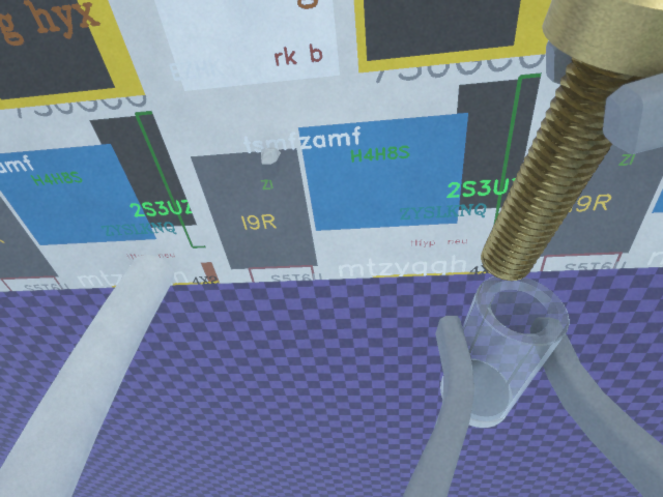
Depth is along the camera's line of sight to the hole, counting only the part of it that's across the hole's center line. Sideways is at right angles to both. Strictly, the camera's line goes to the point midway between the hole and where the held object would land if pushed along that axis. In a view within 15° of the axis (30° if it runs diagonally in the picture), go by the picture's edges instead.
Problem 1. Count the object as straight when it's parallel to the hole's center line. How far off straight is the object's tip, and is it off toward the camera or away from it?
6°, away from the camera

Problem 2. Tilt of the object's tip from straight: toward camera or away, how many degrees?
Away, 6°

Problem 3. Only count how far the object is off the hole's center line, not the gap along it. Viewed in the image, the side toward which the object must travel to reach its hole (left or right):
Right

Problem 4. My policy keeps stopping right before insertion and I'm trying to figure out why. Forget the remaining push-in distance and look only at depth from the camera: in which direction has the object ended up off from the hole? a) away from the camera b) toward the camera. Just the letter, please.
a

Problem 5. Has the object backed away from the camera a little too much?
Yes

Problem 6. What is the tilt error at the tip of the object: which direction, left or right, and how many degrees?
Left, 4°

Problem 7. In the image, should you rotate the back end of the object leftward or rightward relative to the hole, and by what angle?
Leftward, 4°

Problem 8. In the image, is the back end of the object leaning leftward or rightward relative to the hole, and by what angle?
Rightward, 4°
